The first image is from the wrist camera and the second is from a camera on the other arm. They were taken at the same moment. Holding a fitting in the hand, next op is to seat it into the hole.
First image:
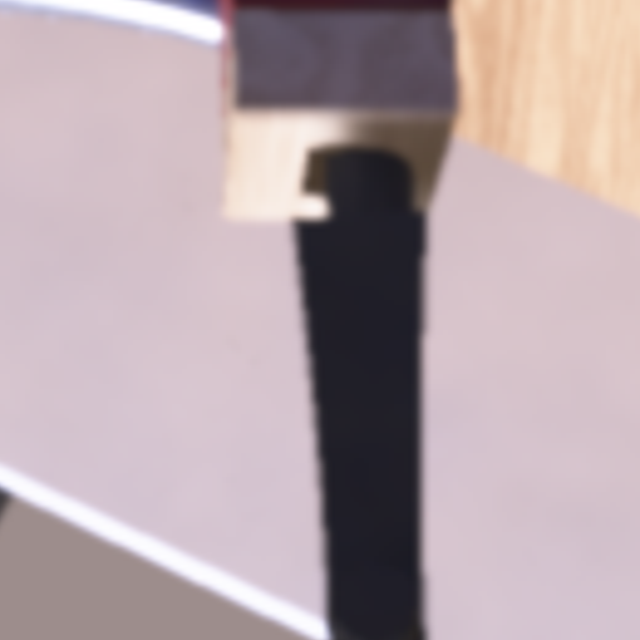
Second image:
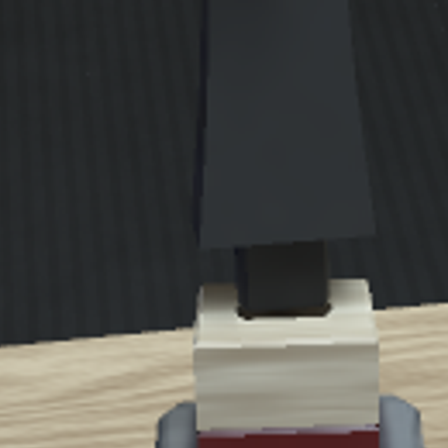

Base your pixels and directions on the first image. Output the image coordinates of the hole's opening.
(337, 171)
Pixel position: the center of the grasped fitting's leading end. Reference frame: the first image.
(358, 173)
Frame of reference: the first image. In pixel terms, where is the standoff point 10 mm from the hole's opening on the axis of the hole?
(342, 315)
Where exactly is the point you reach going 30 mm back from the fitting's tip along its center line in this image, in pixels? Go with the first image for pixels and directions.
(376, 620)
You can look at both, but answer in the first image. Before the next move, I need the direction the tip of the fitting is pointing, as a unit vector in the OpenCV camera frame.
[-0.03, -0.98, 0.21]
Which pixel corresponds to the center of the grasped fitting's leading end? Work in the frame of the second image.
(283, 301)
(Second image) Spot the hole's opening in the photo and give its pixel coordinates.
(283, 308)
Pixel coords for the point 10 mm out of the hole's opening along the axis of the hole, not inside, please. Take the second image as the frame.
(279, 185)
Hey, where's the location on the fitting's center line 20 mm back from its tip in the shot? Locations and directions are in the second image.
(274, 47)
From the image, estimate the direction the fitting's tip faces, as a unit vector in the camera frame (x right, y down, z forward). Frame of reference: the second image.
[0.06, 0.91, 0.41]
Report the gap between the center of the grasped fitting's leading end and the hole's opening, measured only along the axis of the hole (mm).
0 mm
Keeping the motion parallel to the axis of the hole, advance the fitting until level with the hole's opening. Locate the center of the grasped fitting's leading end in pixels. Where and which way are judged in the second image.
(283, 302)
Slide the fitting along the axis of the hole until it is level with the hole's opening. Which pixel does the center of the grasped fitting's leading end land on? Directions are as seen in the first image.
(357, 171)
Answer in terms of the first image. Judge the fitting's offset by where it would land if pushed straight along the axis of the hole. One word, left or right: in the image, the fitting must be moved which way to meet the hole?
left
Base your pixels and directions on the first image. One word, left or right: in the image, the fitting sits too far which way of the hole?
right
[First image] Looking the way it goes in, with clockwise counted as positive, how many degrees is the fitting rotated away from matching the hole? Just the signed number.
-7
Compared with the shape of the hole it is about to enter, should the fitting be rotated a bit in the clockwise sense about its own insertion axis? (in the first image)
Yes
